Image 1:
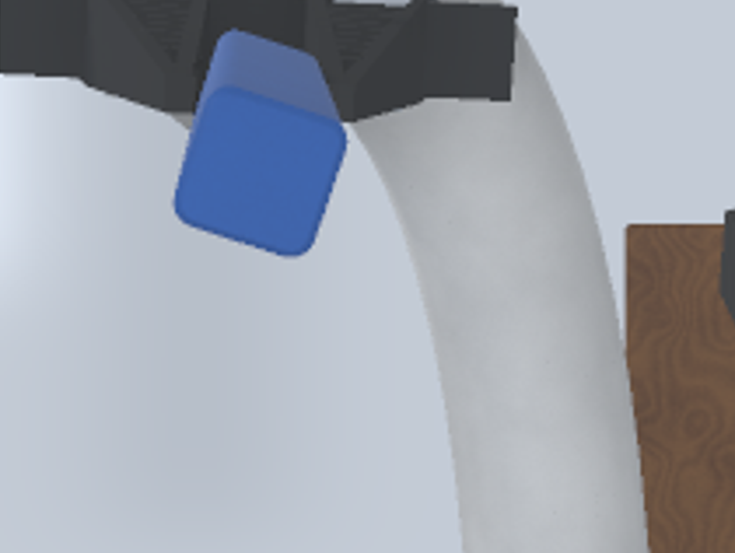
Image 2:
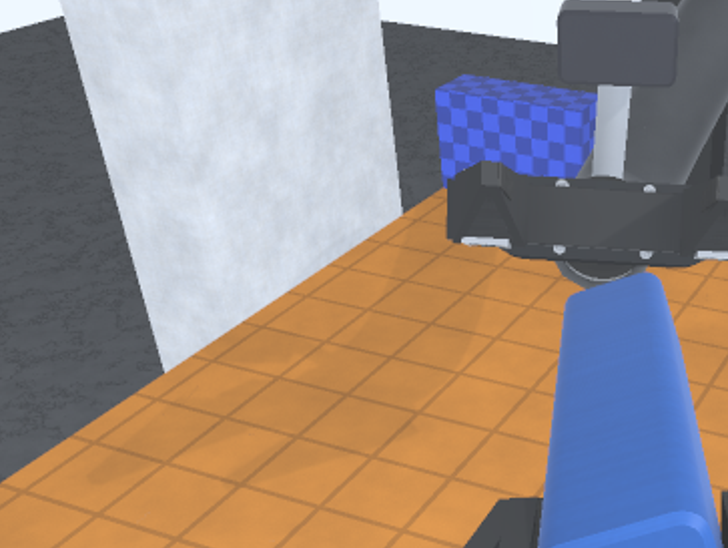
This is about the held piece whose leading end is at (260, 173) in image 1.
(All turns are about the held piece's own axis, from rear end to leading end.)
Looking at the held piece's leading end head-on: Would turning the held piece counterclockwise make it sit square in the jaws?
Yes
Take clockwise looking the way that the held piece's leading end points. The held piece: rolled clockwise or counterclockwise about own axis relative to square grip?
Counterclockwise
